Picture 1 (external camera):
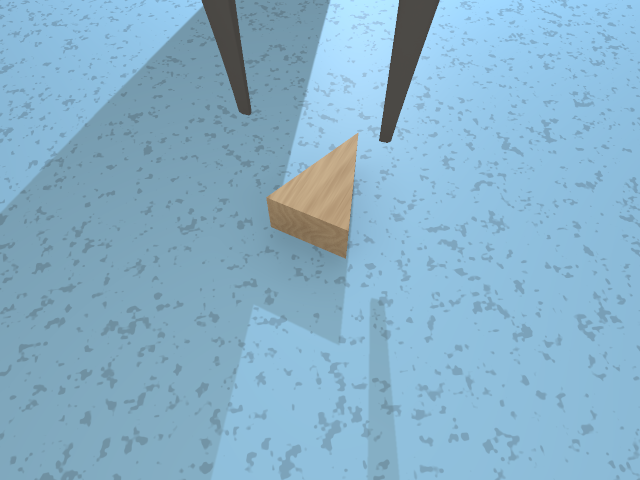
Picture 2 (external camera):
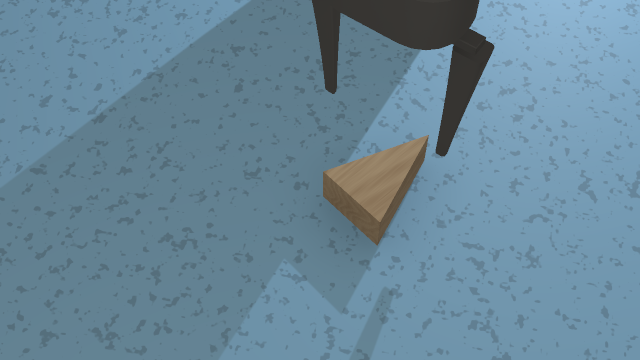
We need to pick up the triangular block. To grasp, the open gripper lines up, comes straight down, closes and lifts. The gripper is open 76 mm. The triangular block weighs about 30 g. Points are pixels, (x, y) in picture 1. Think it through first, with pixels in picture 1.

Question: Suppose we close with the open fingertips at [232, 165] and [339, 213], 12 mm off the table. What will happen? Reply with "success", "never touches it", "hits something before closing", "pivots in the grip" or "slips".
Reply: Way in: a finger hits the triangular block at [339, 198].
Answer: hits something before closing
